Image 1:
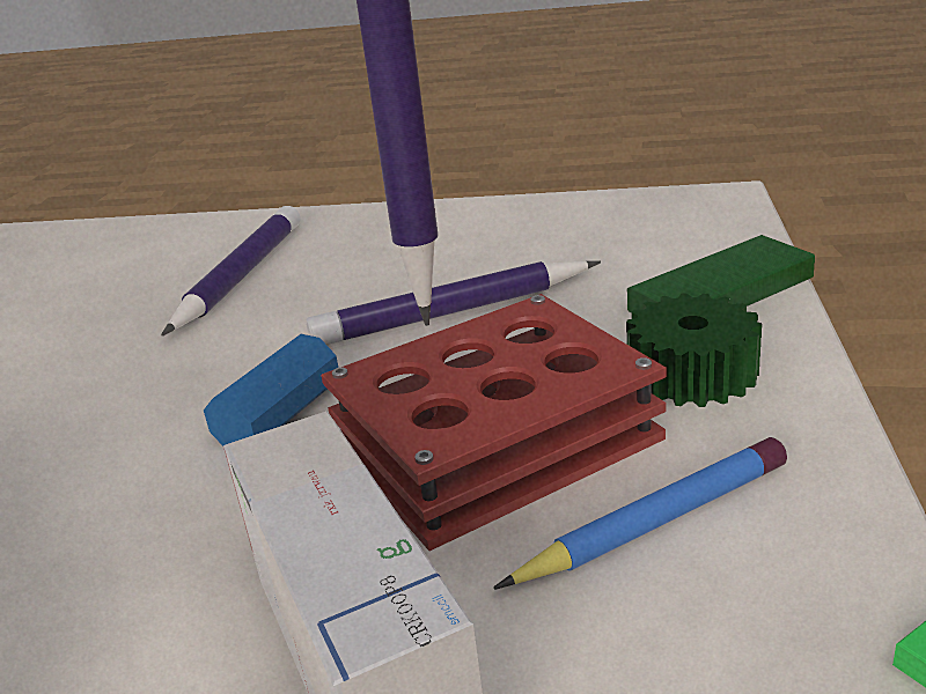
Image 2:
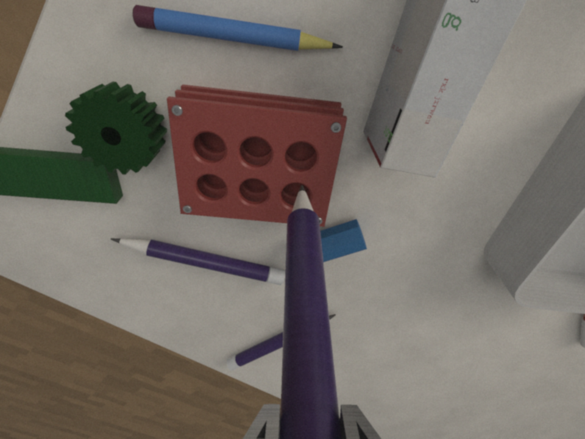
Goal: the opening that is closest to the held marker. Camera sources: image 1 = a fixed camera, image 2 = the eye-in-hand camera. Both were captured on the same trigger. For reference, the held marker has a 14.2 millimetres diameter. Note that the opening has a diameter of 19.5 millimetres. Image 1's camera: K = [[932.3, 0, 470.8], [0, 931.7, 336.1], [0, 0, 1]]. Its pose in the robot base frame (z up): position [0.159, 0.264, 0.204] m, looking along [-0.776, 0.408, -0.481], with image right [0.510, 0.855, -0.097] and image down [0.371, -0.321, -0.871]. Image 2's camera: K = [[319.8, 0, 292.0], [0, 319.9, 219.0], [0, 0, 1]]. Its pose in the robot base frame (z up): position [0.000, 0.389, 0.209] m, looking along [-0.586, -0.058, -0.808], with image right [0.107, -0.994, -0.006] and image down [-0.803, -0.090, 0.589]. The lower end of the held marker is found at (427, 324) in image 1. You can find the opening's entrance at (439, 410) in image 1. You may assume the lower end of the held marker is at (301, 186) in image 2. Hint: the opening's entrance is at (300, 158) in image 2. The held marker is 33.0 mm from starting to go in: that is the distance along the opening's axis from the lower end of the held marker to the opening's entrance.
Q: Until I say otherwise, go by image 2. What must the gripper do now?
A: It's lined up and straight, so slide it straight in.
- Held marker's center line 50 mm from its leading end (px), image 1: (406, 176)
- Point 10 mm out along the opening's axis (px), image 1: (436, 385)
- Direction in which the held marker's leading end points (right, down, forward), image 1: [0.10, 0.87, 0.48]
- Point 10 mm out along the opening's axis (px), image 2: (301, 165)
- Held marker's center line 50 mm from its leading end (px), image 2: (304, 250)
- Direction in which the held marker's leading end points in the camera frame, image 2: [0.01, -0.59, 0.81]
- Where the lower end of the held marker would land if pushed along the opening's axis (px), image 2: (300, 158)
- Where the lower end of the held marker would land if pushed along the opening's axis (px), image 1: (438, 410)
